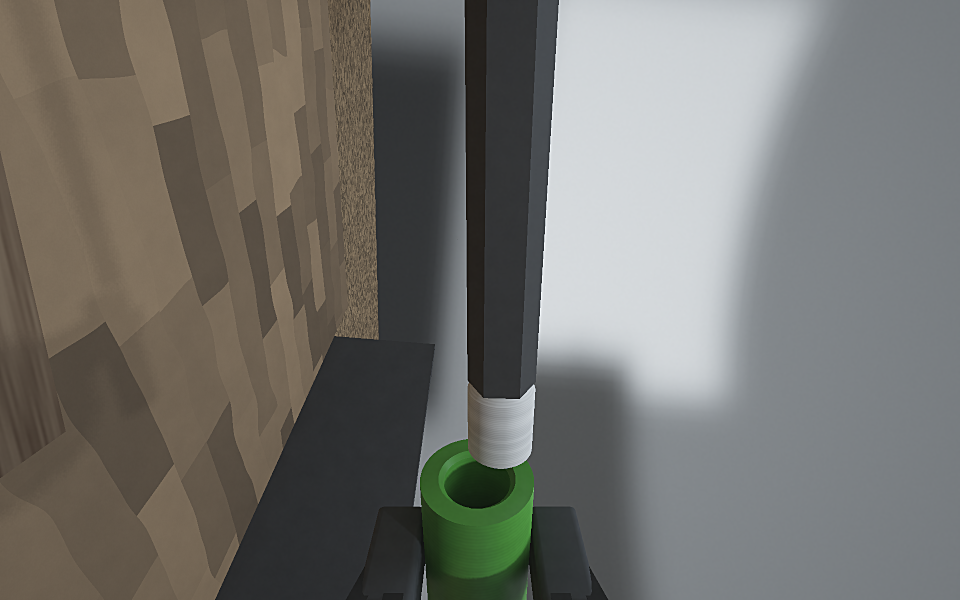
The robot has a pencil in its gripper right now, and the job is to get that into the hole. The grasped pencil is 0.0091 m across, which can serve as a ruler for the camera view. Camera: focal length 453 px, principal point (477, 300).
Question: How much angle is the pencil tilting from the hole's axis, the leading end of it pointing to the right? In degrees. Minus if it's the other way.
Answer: 0
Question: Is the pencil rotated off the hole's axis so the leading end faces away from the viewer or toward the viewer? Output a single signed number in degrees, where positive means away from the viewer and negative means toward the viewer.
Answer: -1
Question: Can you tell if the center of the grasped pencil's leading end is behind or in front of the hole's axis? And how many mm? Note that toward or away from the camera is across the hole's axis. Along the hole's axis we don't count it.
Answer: behind, 2 mm
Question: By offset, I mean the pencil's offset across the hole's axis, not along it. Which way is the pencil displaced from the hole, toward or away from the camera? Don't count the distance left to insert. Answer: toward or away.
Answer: away
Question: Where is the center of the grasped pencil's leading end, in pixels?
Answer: (499, 450)
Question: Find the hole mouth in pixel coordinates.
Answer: (477, 477)
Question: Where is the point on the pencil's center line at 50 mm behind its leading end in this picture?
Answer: (510, 54)
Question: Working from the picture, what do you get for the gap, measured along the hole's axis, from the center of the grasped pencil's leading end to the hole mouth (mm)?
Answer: 3 mm
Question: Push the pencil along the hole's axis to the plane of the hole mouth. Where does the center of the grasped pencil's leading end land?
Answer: (499, 467)
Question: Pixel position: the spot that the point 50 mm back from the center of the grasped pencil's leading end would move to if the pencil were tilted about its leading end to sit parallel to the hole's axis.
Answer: (510, 53)
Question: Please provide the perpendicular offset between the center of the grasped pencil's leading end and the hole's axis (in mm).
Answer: 4 mm
